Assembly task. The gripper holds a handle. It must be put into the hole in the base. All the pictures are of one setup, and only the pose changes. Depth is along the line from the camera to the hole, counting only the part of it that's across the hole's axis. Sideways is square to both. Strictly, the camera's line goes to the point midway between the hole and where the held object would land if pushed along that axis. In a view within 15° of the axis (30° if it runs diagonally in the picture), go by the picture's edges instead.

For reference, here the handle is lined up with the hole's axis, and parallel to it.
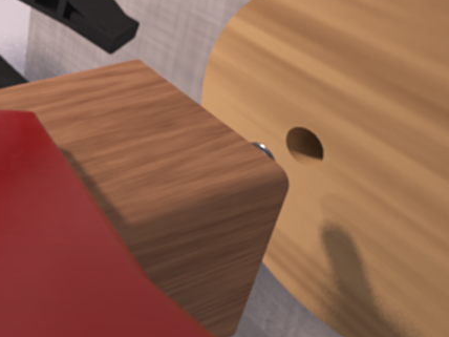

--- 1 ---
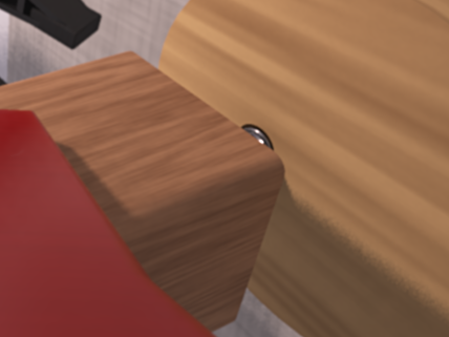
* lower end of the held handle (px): [255, 145]
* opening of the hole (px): [255, 144]
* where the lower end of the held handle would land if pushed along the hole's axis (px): [256, 145]

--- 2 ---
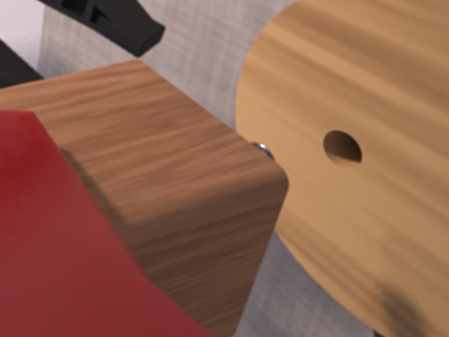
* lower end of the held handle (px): [260, 160]
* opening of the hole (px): [342, 149]
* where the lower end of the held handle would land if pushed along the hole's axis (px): [336, 136]

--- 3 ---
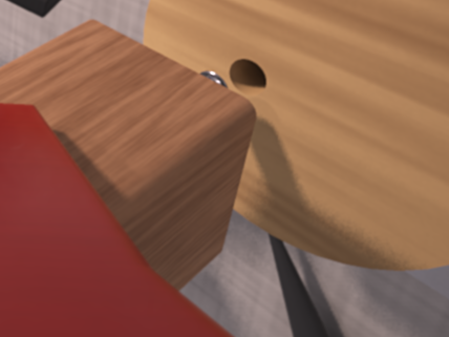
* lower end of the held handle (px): [213, 86]
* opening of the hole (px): [247, 77]
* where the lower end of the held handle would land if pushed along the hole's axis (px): [235, 74]

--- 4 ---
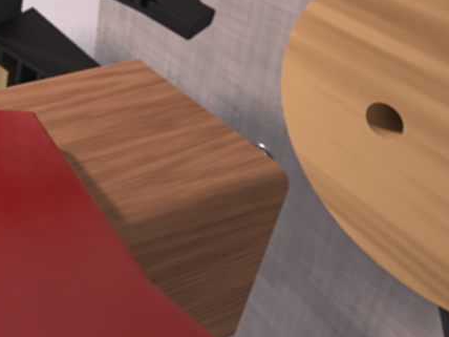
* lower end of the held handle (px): [260, 160]
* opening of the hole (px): [384, 120]
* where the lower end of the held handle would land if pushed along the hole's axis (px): [392, 125]

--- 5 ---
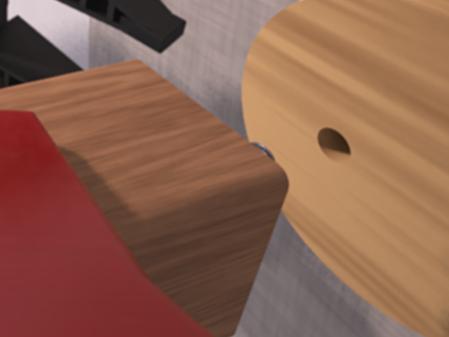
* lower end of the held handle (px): [260, 160]
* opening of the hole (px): [333, 145]
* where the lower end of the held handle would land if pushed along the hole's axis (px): [368, 120]

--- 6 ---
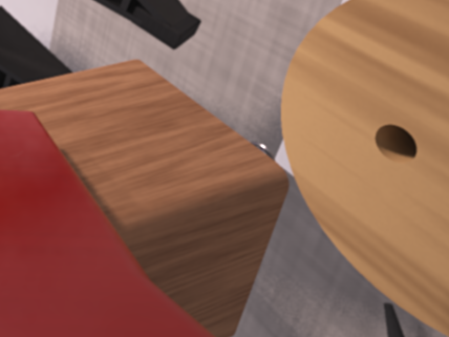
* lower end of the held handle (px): [260, 160]
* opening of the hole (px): [395, 143]
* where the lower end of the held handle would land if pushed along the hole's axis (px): [372, 130]
